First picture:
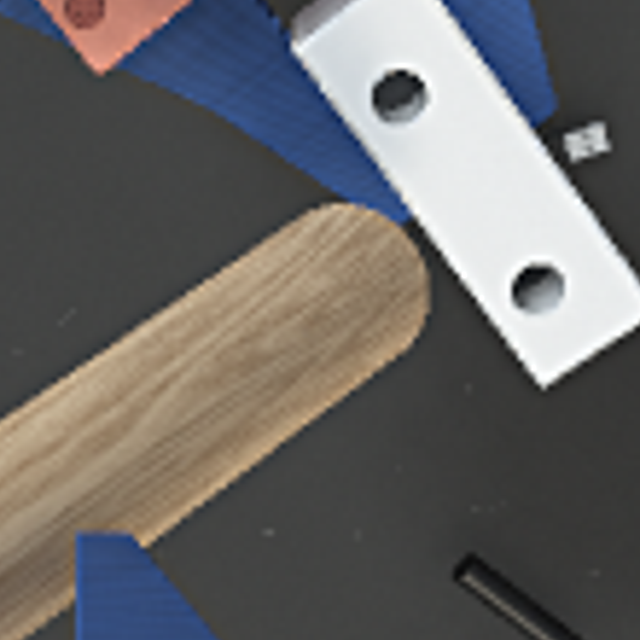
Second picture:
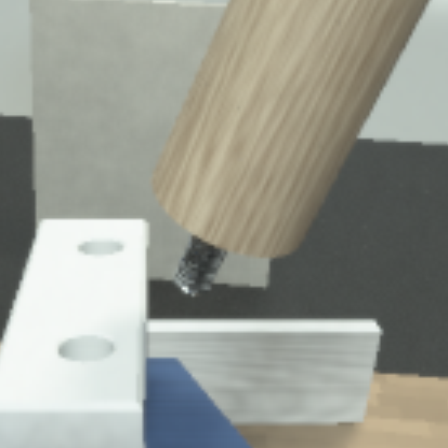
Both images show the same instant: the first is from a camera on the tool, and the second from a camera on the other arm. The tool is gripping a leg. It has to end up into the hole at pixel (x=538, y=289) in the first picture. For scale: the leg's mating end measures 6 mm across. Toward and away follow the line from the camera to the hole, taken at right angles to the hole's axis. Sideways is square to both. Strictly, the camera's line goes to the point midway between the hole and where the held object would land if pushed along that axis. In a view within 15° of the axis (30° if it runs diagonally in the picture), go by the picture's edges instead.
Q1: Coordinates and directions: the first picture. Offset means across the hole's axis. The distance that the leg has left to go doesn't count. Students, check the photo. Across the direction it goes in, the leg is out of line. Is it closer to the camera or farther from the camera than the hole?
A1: Closer
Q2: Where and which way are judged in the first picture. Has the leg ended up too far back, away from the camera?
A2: No
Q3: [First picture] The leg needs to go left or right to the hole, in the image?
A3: Right
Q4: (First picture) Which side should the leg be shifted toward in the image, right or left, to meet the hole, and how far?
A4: Right, 18.2 mm
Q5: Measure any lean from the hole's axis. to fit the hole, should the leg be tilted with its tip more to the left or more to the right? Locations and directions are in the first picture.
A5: left
